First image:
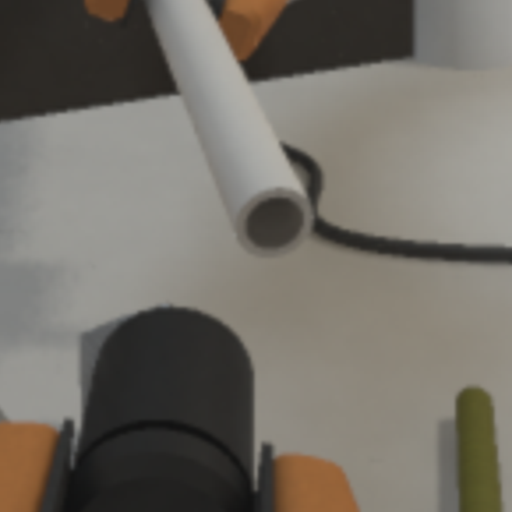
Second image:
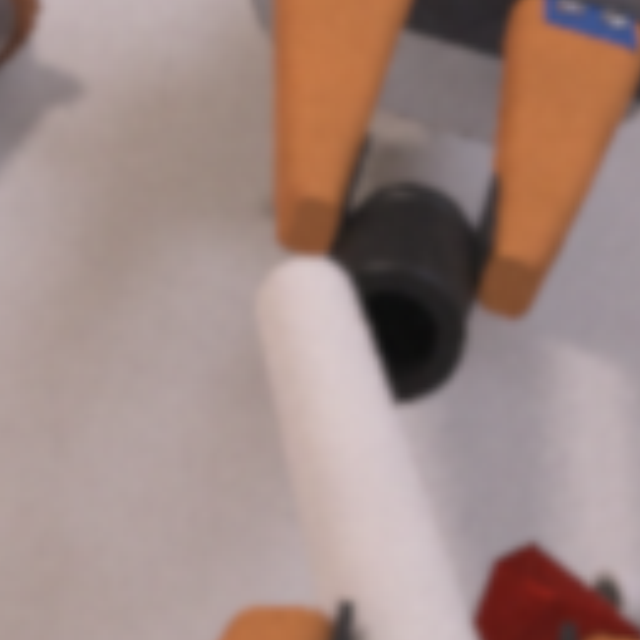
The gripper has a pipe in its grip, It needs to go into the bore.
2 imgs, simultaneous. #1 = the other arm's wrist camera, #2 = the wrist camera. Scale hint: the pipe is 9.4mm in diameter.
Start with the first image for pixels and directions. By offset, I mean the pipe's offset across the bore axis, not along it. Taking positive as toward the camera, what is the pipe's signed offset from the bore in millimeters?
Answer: +9.0 mm
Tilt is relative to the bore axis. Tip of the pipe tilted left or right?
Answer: Right
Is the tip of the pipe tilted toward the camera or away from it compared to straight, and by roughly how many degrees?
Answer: Away from the camera, 7.0°
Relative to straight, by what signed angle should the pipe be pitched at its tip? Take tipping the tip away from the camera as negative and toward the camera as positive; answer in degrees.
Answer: +7.0°
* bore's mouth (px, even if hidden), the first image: (174, 376)
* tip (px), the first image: (274, 223)
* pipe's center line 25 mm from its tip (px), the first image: (227, 118)
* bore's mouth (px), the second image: (389, 336)
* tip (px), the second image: (304, 304)
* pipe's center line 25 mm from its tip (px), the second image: (342, 435)
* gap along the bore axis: 17.3 mm
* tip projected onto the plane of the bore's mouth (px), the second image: (330, 229)
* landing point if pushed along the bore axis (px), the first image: (277, 302)
